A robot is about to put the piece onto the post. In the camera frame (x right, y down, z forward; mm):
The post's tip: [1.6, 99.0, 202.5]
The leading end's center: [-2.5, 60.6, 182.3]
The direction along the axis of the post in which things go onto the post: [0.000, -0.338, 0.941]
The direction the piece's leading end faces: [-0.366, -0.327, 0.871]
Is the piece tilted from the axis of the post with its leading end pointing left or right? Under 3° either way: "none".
Left

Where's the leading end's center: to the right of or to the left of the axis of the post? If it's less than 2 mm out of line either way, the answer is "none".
Left

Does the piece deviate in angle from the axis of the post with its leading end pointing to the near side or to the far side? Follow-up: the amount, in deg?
1° to the near side

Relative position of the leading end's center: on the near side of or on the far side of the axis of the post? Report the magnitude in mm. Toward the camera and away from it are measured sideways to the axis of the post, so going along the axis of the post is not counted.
43.0 mm to the near side
